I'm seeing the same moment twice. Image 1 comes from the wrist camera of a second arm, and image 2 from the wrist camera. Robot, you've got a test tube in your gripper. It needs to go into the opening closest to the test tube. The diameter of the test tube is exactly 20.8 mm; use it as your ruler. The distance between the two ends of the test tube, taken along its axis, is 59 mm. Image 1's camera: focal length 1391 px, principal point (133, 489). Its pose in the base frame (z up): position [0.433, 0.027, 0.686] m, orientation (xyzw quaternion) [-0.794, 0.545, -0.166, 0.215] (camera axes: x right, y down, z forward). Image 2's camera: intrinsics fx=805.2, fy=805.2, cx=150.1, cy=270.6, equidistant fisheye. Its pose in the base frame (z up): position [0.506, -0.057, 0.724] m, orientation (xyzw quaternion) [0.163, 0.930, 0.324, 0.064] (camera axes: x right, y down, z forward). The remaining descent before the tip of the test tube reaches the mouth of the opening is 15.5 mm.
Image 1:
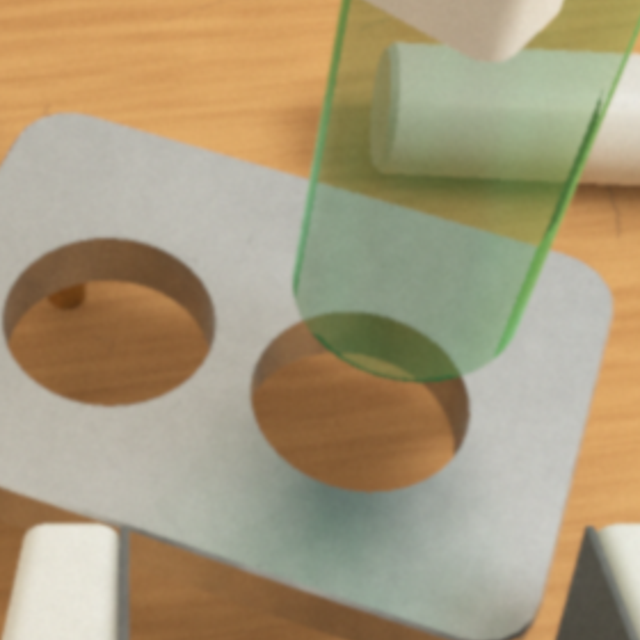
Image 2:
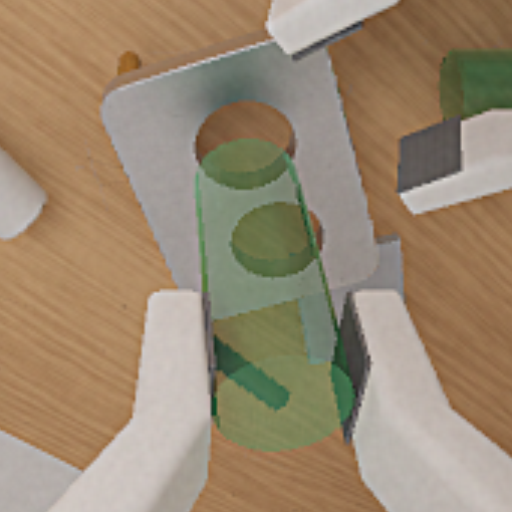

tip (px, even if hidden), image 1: (405, 295)
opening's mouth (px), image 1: (360, 398)
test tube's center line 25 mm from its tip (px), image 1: (466, 85)
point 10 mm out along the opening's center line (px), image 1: (378, 336)
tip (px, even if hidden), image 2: (245, 181)
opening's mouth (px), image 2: (245, 146)
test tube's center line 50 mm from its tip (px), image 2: (276, 360)
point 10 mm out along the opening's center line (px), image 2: (249, 170)
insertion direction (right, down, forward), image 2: [0.01, -0.62, 0.78]
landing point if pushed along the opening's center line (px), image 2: (239, 143)
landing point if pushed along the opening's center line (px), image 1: (374, 394)

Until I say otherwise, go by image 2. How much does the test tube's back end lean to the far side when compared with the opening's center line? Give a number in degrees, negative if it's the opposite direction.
1

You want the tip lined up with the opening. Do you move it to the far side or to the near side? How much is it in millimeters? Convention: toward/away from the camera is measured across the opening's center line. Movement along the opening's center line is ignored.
far side, 1 mm

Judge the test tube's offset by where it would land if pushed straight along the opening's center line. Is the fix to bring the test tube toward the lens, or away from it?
Away from the lens, 1 mm.

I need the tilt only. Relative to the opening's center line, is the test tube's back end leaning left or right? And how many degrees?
right, 1°
